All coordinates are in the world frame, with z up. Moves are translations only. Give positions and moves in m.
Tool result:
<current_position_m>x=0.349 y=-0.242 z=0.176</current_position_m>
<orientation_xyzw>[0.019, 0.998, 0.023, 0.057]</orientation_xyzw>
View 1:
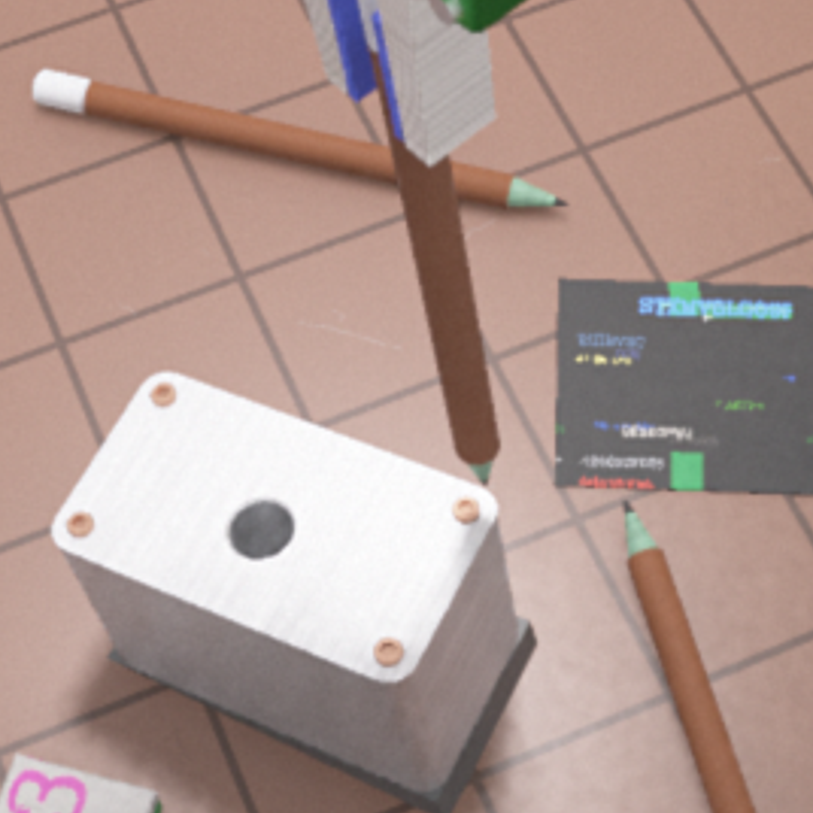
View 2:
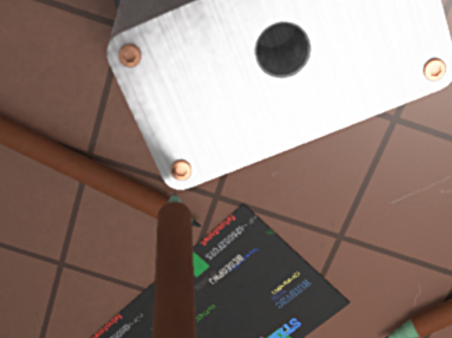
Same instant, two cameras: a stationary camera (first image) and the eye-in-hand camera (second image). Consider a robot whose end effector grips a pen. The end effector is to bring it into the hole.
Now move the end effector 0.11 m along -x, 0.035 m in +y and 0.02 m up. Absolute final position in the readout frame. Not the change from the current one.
x=0.239 y=-0.207 z=0.196
